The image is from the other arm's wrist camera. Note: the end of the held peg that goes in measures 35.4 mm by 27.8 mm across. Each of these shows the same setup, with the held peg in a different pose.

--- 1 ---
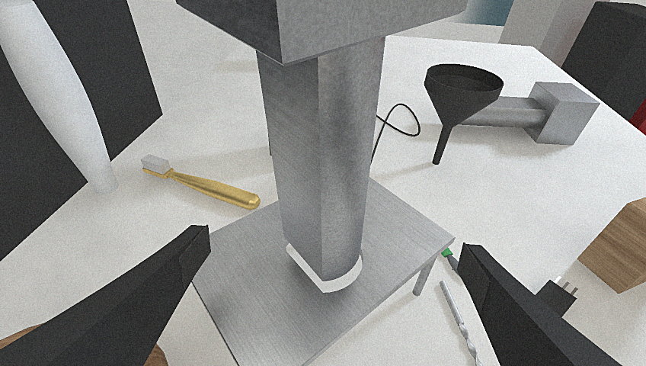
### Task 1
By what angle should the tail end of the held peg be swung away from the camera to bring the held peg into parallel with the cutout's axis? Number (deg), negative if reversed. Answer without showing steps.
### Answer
3

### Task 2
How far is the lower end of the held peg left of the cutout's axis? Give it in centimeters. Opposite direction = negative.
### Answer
0.09

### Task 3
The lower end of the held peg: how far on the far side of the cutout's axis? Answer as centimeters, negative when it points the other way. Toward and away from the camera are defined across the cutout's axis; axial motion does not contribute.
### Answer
-0.38

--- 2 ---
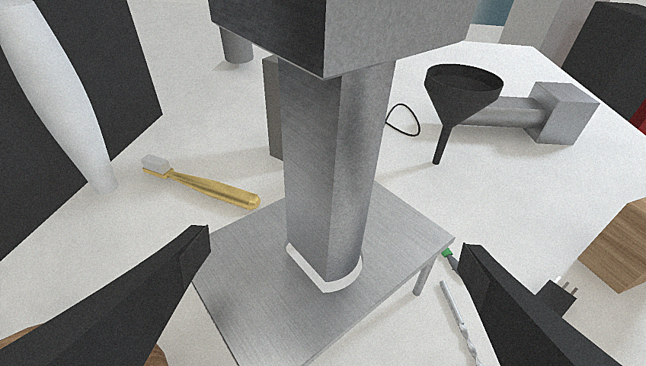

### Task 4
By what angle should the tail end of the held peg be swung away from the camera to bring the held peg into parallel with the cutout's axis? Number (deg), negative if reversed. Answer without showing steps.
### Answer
0

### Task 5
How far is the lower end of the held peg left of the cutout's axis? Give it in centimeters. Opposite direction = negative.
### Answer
0.00

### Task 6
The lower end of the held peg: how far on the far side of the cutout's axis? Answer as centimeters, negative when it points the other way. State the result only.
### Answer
0.00

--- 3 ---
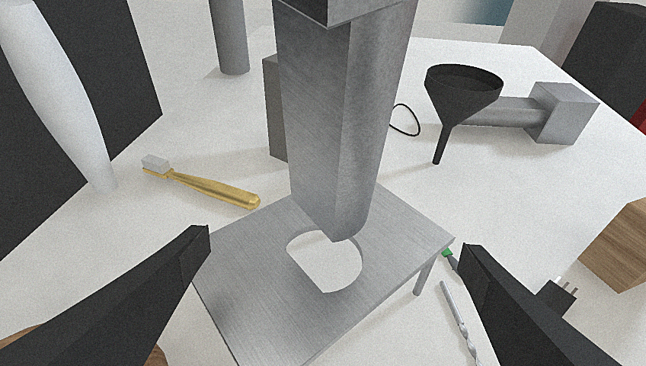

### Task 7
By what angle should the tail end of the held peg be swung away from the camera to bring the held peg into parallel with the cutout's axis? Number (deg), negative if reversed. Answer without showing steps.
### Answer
11

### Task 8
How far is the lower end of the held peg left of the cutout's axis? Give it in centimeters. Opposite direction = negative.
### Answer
-0.16

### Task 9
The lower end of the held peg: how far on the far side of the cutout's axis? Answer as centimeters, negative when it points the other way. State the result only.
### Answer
0.80

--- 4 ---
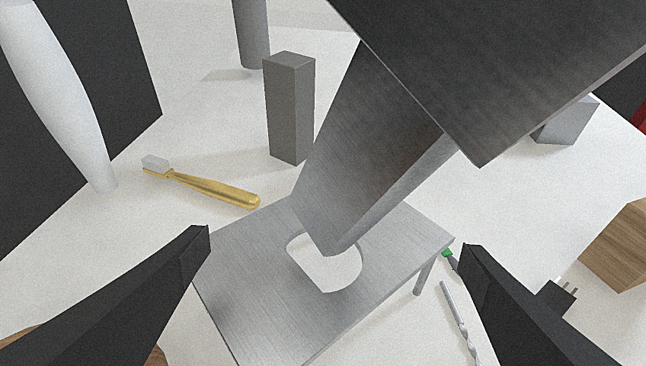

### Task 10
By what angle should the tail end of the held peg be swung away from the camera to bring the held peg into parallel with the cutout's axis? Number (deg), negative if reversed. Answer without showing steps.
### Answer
18

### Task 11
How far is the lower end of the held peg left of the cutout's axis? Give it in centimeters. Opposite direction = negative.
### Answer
0.11

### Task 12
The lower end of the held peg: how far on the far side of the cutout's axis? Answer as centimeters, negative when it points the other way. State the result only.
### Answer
0.61

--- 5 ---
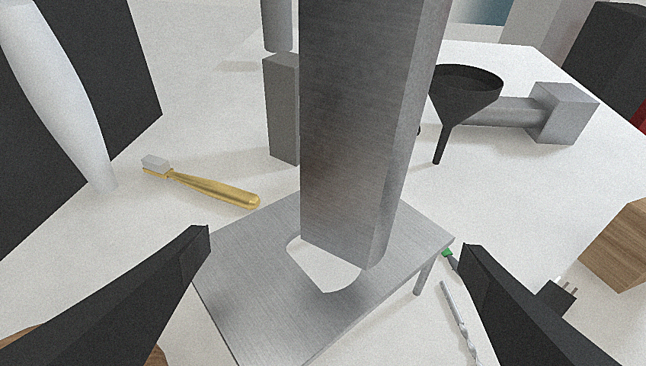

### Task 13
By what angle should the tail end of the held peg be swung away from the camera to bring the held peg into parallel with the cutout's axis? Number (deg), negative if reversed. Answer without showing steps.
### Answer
0

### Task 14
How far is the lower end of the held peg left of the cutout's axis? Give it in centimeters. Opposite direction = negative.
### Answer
-0.87

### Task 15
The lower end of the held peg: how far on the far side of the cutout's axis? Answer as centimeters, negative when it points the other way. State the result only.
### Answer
-0.78
